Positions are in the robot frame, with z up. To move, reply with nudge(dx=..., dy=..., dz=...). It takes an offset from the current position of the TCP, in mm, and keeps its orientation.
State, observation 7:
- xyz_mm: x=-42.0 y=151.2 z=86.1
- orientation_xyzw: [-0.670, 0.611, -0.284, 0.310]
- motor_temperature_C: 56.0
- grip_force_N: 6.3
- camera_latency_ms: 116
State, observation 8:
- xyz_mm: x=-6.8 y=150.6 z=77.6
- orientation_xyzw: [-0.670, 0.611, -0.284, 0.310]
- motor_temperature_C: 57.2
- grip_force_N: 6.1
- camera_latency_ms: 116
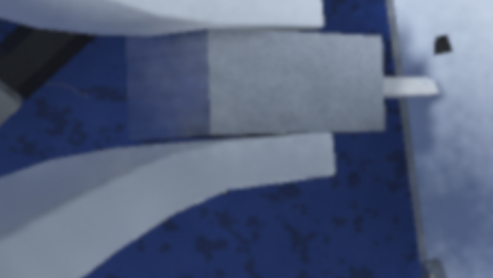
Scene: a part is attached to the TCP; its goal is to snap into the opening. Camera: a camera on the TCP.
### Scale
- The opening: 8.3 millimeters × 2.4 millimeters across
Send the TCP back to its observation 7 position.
nudge(dx=-35.2, dy=0.6, dz=8.5)

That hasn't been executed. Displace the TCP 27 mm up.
nudge(dx=0.0, dy=0.0, dz=27.0)
